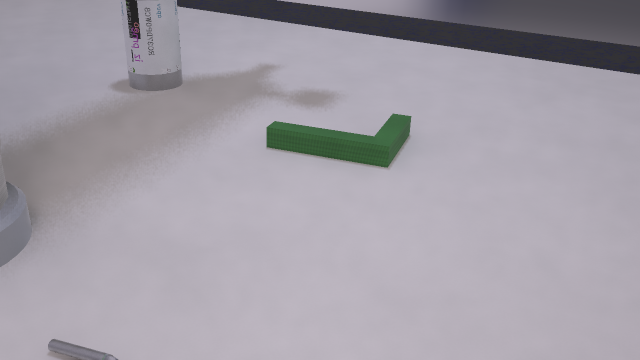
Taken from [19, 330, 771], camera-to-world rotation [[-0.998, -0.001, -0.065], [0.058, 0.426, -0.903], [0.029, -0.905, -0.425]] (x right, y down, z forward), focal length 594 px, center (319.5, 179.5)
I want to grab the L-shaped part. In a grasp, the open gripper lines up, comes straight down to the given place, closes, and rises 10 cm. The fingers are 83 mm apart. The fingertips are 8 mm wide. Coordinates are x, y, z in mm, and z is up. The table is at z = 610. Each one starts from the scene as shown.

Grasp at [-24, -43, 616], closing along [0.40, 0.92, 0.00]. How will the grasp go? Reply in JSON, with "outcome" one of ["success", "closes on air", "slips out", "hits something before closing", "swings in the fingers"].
{"outcome": "success"}

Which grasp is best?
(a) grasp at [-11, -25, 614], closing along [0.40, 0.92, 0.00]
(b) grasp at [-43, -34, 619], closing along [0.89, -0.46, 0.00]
(a)

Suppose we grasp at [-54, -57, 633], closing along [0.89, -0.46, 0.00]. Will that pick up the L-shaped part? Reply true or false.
false

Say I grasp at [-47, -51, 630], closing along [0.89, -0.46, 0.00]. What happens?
A finger catches its edge, and pushes it aside.

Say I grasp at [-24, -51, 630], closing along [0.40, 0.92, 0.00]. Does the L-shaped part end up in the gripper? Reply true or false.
false

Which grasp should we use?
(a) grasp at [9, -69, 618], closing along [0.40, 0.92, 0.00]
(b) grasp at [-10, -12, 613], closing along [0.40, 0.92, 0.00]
(a)

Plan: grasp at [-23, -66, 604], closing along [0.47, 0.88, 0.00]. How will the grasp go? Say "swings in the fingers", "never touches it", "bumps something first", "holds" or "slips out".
bumps something first
